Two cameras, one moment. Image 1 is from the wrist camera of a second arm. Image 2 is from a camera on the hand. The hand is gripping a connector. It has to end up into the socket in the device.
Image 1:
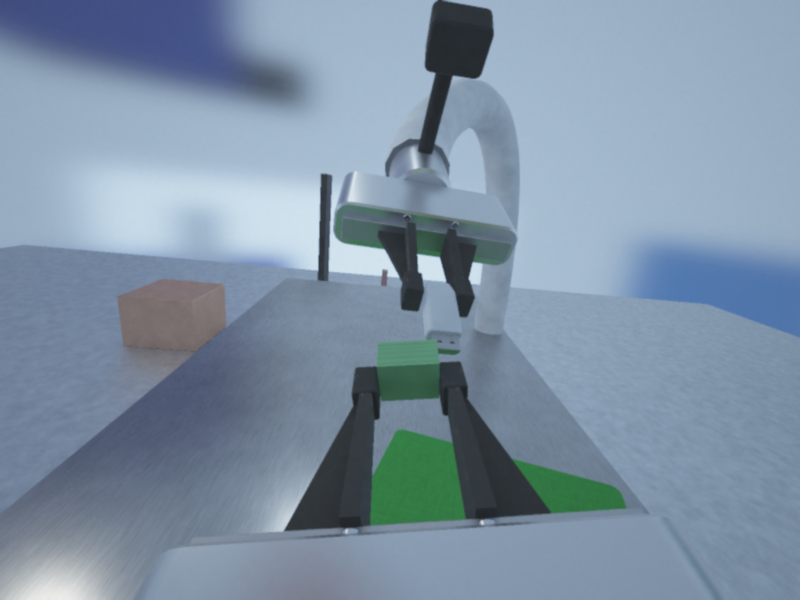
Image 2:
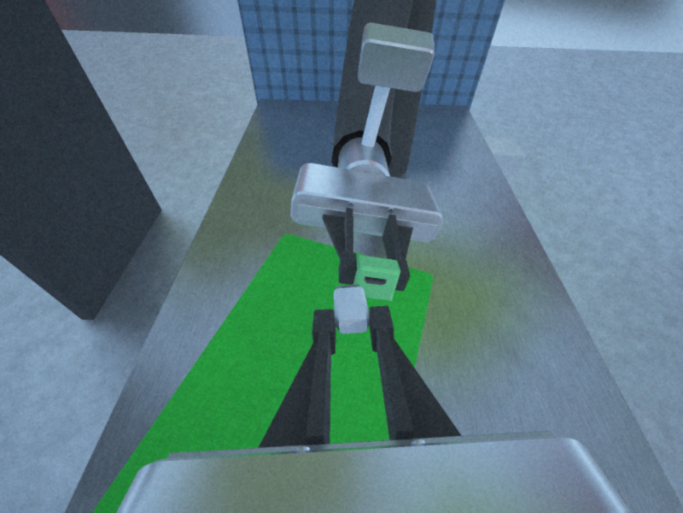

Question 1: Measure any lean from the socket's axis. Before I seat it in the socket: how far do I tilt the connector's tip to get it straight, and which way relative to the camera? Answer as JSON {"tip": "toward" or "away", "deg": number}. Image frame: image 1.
{"tip": "toward", "deg": 9}
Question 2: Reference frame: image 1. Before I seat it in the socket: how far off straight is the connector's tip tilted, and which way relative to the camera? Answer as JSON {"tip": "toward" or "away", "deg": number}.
{"tip": "away", "deg": 9}
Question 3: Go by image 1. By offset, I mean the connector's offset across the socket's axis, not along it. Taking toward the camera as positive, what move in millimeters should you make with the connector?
6.9 mm
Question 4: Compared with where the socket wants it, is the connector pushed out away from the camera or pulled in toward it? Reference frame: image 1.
Pushed out
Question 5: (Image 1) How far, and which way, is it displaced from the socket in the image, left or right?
16.1 mm right
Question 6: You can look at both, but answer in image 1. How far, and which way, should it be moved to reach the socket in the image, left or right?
16.1 mm left
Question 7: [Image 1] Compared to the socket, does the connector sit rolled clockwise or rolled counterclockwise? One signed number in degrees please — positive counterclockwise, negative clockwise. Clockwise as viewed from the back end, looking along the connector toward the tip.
13
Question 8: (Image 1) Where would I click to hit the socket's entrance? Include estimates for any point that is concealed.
(411, 351)
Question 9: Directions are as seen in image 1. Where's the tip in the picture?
(445, 352)
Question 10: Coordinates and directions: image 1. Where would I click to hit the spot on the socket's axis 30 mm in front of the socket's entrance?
(409, 309)
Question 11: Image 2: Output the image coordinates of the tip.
(348, 288)
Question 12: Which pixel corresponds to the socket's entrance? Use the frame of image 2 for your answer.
(375, 281)
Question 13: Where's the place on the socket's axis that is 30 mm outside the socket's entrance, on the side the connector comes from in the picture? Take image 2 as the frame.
(381, 310)
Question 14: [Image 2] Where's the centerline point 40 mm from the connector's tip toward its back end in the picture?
(352, 322)
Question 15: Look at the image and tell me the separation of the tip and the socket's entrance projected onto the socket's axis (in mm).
3.7 mm
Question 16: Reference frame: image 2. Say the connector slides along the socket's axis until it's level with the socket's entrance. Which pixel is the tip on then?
(348, 285)
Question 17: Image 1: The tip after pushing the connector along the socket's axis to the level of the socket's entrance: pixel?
(446, 357)
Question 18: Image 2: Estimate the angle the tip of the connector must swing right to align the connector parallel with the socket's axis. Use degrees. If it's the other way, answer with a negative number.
3
